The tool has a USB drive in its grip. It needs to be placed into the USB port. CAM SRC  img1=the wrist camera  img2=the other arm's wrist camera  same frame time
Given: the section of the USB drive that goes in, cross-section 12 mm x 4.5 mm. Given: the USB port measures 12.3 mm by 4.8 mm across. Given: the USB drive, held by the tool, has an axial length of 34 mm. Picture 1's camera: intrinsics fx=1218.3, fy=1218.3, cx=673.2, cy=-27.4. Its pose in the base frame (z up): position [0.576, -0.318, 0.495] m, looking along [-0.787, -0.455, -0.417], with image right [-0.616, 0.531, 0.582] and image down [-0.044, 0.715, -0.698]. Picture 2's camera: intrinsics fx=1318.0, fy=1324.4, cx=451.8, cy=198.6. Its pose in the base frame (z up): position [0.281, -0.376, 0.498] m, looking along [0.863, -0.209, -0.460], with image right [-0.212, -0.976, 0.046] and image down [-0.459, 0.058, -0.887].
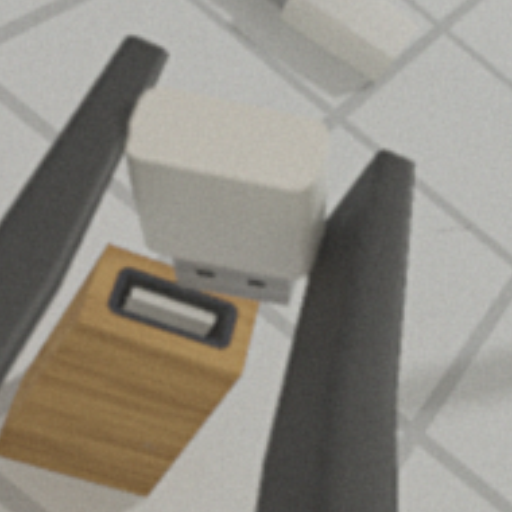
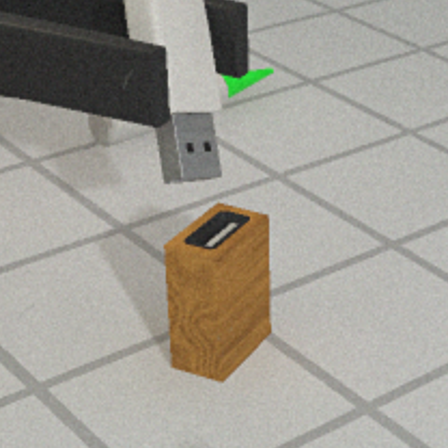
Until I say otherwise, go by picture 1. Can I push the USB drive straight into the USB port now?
No. Tilt the USB drive's tail end 14 degrees right and 27 degrees to the far side, pivoting on its leading end. Shift the USB drive 3.8 mm left and 1.6 mm to the far side. Then push it straight in.
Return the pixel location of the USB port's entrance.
x=174, y=308
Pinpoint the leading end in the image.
x=239, y=277
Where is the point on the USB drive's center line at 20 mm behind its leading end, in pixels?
x=233, y=203
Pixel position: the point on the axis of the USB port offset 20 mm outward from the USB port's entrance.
x=251, y=199
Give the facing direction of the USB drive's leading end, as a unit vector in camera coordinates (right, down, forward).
[-0.25, 0.55, 0.79]
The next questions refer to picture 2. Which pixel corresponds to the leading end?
x=193, y=180
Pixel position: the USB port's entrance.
x=217, y=229
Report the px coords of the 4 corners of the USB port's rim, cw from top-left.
x=188, y=241, x=223, y=213, x=245, y=218, x=211, y=247
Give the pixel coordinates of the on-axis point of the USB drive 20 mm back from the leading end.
x=176, y=71
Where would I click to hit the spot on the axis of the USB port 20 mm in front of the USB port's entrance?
x=213, y=131
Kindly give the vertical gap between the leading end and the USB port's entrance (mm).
11.1 mm
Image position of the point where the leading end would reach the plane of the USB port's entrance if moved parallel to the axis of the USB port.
x=196, y=234
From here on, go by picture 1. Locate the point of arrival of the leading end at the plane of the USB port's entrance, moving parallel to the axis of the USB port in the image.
x=196, y=335
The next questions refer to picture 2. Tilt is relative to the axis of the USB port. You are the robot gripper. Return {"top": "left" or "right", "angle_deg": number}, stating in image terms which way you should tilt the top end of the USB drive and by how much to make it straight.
{"top": "right", "angle_deg": 7}
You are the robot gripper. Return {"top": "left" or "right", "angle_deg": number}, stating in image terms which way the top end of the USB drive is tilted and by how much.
{"top": "left", "angle_deg": 7}
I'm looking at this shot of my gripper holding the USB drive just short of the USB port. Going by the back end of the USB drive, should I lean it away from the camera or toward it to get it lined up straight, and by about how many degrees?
Toward the camera, 29°
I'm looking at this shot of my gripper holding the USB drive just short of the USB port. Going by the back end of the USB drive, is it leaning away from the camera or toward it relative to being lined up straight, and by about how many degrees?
Away from the camera, 29°
